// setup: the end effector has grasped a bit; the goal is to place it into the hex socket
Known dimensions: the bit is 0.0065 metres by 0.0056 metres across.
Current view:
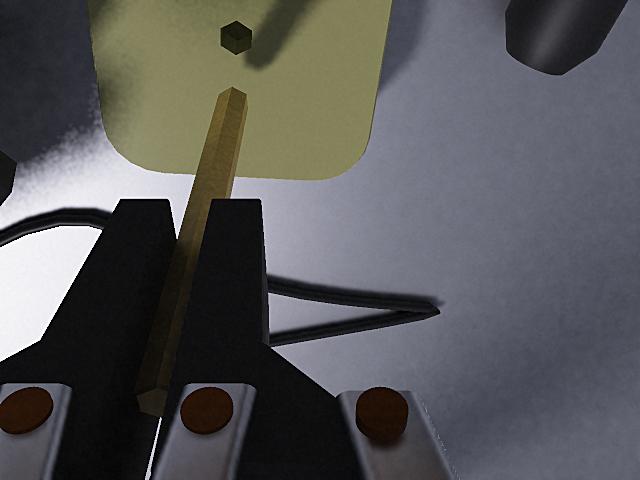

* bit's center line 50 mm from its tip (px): (194, 263)

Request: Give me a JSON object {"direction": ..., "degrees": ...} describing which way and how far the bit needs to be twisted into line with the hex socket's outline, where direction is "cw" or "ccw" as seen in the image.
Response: {"direction": "cw", "degrees": 6}

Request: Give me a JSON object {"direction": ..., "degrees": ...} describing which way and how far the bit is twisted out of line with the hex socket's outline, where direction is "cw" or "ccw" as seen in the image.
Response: {"direction": "ccw", "degrees": 6}

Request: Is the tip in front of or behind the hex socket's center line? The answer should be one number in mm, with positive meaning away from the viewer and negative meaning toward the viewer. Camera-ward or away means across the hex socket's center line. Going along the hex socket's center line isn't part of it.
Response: +10.2
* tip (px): (233, 100)

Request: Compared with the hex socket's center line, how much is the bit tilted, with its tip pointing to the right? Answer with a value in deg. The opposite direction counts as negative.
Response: +3

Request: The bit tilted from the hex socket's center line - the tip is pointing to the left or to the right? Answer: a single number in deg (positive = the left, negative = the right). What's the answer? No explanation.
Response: -3
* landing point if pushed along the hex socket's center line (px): (235, 85)
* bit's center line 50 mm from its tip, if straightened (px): (214, 264)
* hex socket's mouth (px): (236, 38)
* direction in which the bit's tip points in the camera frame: [0.00, -0.63, 0.78]
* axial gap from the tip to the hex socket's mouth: 6.9 mm
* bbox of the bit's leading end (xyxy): [219, 86, 247, 114]
